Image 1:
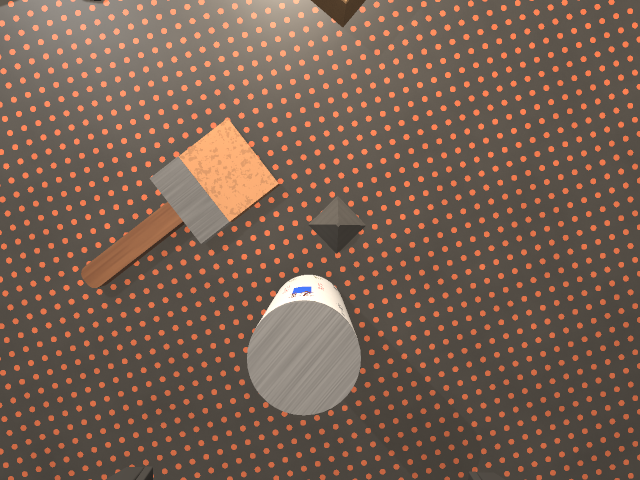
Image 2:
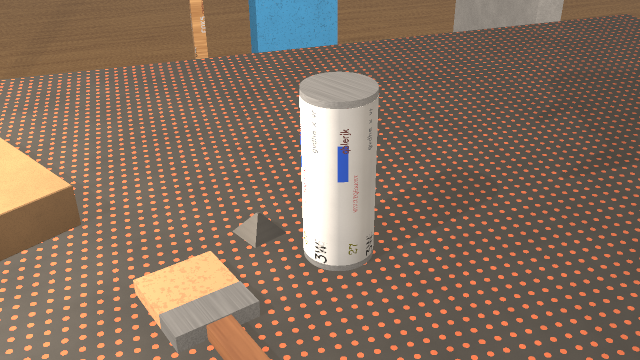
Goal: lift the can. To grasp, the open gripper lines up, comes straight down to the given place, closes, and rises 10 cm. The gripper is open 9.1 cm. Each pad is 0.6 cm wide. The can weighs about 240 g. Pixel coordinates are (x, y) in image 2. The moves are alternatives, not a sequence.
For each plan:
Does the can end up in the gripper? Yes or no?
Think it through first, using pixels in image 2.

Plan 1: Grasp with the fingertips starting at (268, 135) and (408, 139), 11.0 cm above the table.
Way in: clear.
The fingers overlap it by 2.4 cm from their tips.
They meet a corner or a slope.
That's too steep for friction to hold.
Answer: No

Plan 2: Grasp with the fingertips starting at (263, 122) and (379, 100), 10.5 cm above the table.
Way in: clear.
The fingers overlap it by 2.9 cm from their tips.
They meet a corner or a slope.
That's too steep for friction to hold.
Answer: No

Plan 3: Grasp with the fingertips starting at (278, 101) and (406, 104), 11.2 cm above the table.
Way in: clear.
The fingers overlap it by 2.2 cm from their tips.
They meet a corner or a slope.
That's too steep for friction to hold.
Answer: No
